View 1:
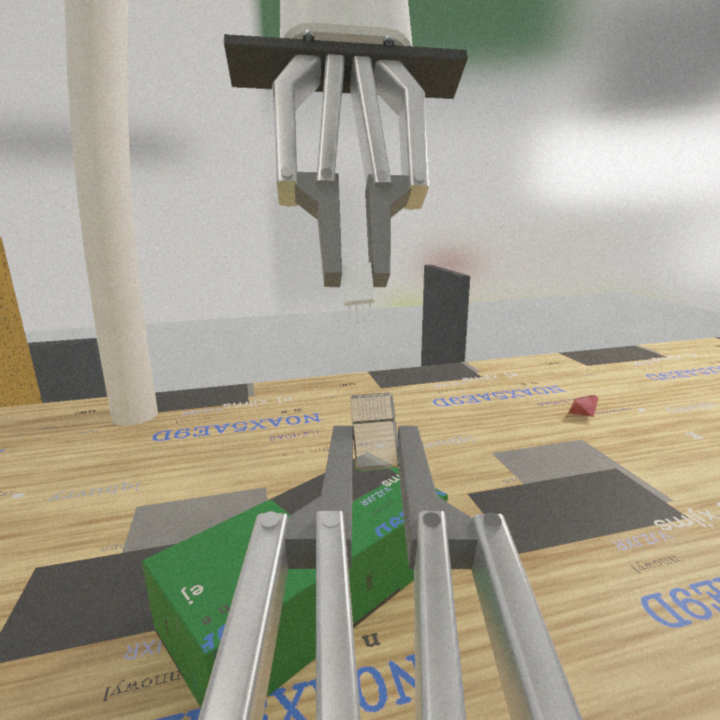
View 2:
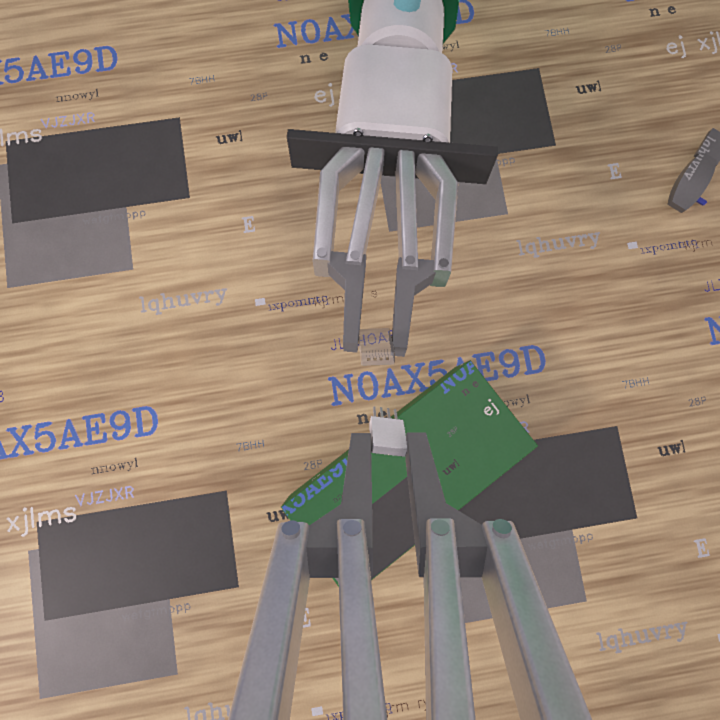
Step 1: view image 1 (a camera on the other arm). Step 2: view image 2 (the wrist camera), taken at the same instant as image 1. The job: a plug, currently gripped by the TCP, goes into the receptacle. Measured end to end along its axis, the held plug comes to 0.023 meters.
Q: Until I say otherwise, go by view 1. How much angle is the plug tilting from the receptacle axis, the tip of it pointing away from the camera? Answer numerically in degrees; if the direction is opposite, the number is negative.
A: -2

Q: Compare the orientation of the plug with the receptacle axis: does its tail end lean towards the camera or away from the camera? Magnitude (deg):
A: Away, 2°

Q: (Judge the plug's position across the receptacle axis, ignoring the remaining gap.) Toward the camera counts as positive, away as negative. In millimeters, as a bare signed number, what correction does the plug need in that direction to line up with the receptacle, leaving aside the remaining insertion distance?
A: 4.8

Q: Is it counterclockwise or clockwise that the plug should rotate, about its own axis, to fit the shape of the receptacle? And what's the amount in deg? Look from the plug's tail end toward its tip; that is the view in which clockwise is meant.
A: Counterclockwise, 11°

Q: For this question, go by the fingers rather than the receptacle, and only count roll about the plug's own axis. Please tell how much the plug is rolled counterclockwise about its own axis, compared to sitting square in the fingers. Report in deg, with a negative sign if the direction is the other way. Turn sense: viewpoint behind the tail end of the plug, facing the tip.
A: -11
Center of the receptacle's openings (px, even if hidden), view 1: (370, 395)
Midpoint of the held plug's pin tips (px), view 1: (360, 322)
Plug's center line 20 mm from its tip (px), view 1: (356, 272)
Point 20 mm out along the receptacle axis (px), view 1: (364, 338)
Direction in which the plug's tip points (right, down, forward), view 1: [0.08, 0.95, -0.31]
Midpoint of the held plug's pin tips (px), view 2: (384, 408)
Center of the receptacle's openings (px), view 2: (378, 359)
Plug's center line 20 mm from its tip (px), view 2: (388, 445)
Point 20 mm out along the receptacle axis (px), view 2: (382, 385)
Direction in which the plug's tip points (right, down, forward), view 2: [-0.03, -0.50, 0.86]
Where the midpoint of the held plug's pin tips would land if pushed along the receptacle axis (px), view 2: (377, 369)
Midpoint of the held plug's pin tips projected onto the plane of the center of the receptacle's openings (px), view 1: (369, 398)

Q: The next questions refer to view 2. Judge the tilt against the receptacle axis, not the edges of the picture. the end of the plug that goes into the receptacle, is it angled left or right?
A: right

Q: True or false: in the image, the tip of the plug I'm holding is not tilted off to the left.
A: True
